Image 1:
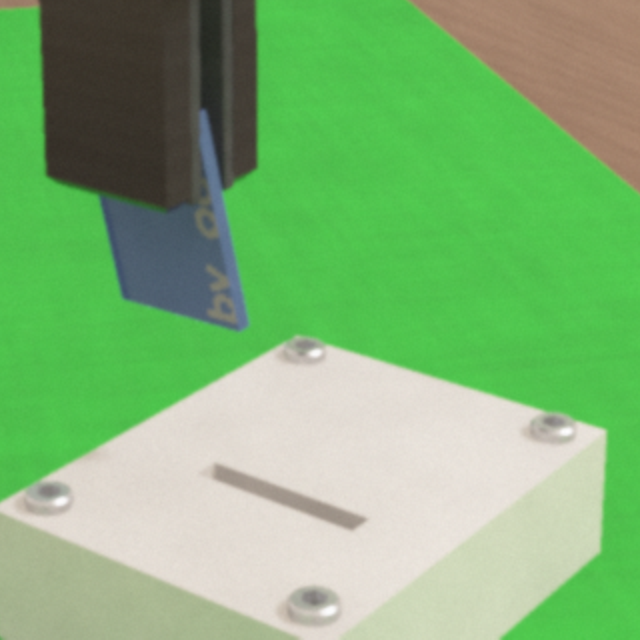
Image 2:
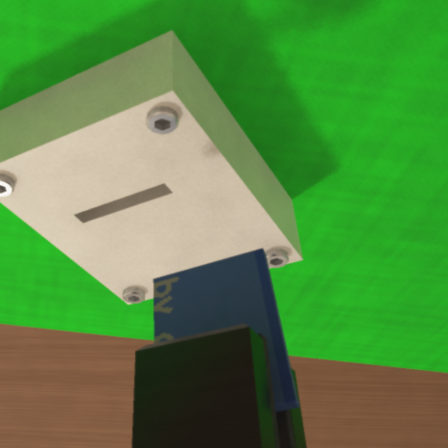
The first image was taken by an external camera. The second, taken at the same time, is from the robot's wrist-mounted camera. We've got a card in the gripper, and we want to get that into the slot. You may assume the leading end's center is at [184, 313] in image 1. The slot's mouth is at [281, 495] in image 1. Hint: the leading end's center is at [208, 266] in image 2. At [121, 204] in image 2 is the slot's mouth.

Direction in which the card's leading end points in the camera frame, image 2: [0.03, -0.57, 0.82]
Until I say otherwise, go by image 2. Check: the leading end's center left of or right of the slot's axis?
Right
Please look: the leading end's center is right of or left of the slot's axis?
Right
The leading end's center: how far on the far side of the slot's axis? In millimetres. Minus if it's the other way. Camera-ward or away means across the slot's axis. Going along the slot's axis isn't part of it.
-6
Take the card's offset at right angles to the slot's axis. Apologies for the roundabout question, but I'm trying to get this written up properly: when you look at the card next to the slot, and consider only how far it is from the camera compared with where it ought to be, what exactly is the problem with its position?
It's too close to the camera
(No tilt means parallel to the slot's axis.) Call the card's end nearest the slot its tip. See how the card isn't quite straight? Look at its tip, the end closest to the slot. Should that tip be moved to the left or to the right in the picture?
Right
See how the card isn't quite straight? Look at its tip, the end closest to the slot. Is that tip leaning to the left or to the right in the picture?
Left
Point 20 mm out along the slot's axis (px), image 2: [116, 278]
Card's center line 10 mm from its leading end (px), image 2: [212, 306]
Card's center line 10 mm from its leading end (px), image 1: [170, 248]
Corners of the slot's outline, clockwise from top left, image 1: [196, 473], [214, 462], [370, 518], [352, 531]
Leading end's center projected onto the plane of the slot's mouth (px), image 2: [203, 189]
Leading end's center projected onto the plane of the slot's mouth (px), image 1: [186, 442]
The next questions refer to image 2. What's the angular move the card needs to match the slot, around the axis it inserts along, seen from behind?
7.0 degrees counterclockwise
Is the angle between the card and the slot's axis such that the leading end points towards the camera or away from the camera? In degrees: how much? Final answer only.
Away, 10.4°
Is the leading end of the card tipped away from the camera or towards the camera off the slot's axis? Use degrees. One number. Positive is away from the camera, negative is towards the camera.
10.4
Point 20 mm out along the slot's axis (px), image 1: [281, 360]
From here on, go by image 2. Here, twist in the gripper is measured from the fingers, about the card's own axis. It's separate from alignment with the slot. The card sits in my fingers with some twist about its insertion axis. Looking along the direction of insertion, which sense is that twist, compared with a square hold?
Clockwise
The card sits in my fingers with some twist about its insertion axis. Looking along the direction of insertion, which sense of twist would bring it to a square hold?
Counterclockwise
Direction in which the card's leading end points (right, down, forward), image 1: [0.19, 0.92, 0.33]
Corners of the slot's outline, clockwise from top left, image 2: [73, 214], [164, 183], [173, 192], [82, 223]
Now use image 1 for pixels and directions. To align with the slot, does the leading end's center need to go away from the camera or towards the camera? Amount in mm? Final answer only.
Towards, 16 mm
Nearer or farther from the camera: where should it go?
nearer
